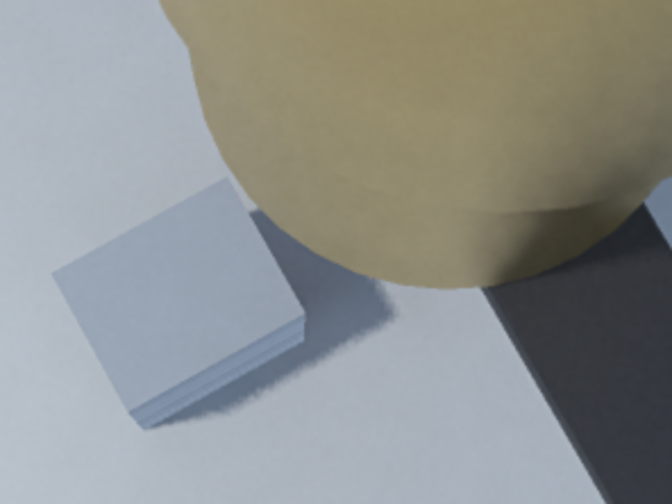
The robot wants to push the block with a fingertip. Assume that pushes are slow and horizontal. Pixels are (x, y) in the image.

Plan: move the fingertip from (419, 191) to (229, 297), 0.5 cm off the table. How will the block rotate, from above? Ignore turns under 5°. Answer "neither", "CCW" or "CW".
neither
